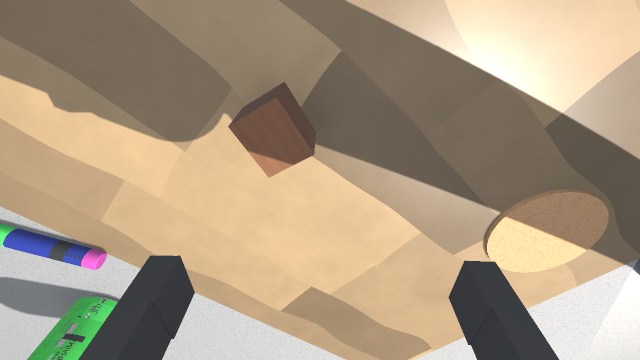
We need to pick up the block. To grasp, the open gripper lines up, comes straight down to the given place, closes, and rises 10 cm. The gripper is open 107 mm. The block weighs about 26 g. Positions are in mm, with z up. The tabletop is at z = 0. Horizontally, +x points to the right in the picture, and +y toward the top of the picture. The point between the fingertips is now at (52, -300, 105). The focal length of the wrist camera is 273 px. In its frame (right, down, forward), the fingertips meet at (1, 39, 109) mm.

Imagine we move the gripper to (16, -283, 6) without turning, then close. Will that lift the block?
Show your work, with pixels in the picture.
Open fingertips: (190, 134) and (349, 136)
Their height above the table: 6 mm
Way in: clear.
The fingers overlap it by 27 mm from their tips.
Width at the pads: 41 mm
Once gripped, the pads press on it about 10° from head-on.
Weight: about 26 g
Center of mass: (276, 129), 10 mm horizontally from the middle of where it's gripped
The pads can hold that.
Answer: Yes

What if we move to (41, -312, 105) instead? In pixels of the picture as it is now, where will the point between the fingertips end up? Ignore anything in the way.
(295, 296)

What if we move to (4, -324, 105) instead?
(214, 310)

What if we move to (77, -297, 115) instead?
(389, 295)

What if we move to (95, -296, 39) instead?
(395, 179)

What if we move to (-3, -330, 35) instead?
(241, 217)

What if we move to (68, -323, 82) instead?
(352, 269)

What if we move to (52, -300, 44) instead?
(322, 188)

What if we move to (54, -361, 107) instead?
(325, 356)
